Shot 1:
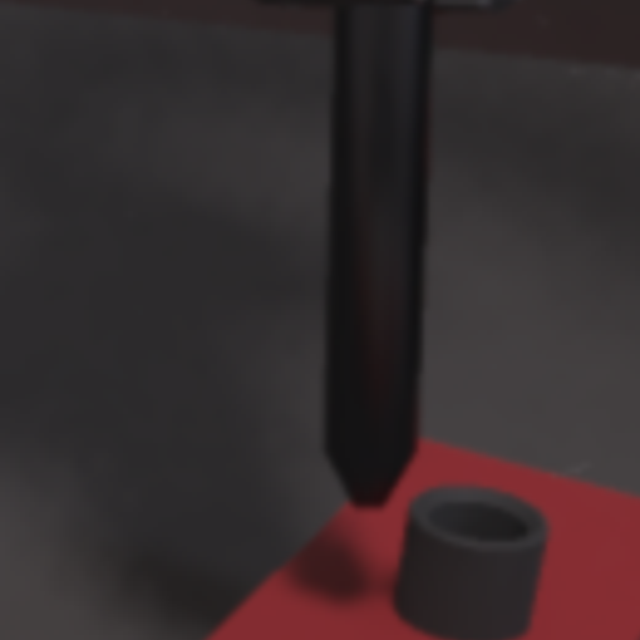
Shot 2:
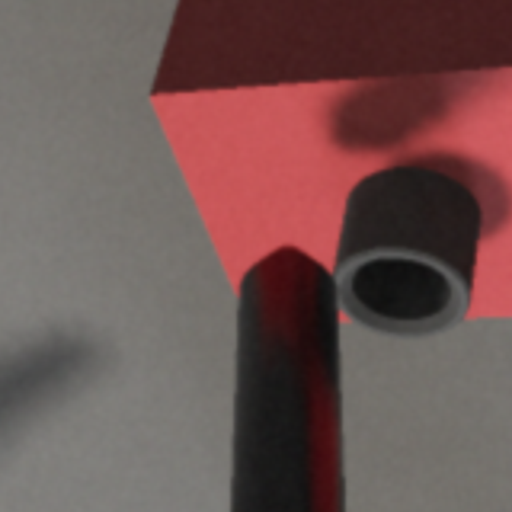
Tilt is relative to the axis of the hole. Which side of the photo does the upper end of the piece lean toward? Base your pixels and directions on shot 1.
The left.
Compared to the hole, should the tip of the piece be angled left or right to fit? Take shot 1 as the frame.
Left.
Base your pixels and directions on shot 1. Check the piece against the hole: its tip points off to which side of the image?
Right
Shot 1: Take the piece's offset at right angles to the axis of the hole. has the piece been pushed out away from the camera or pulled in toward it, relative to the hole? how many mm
pulled in toward the camera, 7.6 mm
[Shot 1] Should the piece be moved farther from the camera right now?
Yes
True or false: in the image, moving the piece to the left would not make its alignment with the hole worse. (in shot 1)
False
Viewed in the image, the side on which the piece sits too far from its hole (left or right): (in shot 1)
Left
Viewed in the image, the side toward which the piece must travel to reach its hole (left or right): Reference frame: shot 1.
Right
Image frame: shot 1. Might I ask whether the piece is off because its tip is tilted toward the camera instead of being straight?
Yes
